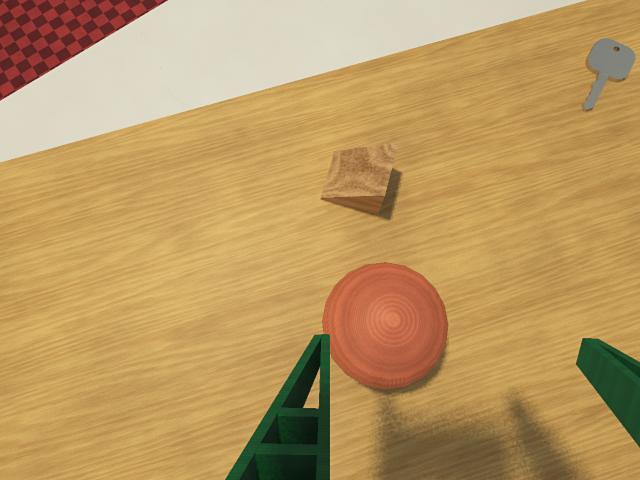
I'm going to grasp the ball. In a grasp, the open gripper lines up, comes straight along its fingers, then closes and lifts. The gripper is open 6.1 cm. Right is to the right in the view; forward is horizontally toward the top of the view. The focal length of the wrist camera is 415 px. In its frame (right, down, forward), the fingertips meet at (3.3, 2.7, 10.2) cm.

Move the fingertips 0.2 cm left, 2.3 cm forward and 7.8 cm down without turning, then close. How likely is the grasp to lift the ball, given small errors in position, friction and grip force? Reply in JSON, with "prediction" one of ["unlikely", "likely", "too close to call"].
{"prediction": "unlikely"}

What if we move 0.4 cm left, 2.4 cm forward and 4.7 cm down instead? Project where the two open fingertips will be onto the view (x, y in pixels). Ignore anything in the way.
(316, 281) and (481, 283)

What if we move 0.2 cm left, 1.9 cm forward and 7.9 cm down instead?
(323, 301) and (462, 303)

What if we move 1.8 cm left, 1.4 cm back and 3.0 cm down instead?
(270, 393) and (467, 397)

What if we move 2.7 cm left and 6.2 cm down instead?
(258, 347) and (414, 349)

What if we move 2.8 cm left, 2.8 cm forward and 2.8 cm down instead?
(244, 260) and (429, 262)

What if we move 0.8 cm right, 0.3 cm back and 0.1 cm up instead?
(364, 360) and (618, 364)

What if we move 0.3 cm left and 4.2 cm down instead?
(319, 347) and (497, 349)
